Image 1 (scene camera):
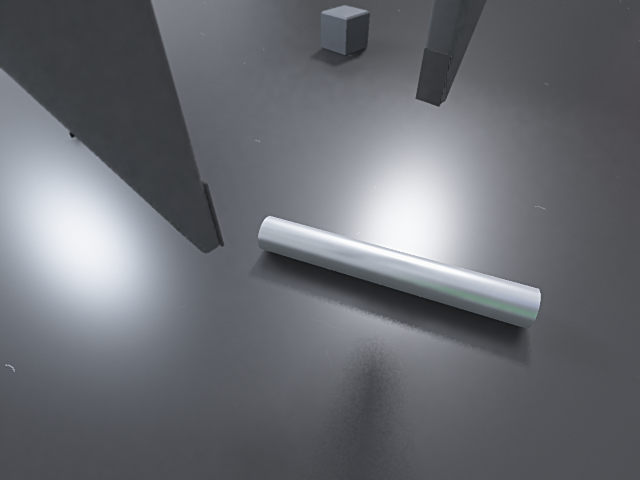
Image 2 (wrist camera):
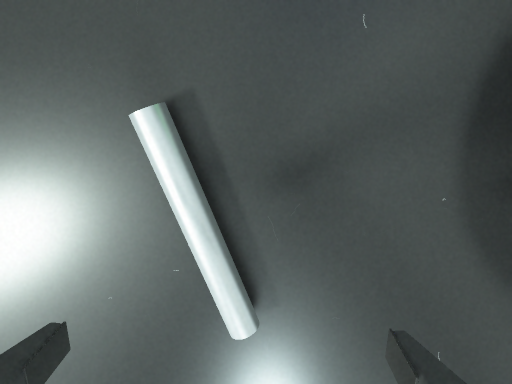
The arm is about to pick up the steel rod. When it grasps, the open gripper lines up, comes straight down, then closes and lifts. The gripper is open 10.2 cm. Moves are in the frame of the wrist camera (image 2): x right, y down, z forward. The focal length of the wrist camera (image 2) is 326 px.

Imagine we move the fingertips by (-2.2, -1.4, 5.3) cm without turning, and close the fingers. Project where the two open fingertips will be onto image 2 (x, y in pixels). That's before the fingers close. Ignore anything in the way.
(84, 258) and (296, 262)

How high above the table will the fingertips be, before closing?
1.7 cm

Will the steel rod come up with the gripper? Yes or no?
No

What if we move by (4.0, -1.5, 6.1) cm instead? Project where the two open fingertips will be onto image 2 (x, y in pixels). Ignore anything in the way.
(216, 253) and (418, 257)

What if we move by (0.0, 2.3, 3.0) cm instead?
(110, 360) and (357, 366)

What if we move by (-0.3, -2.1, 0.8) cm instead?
(72, 264) and (367, 270)

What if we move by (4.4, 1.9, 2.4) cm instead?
(214, 356) and (474, 362)
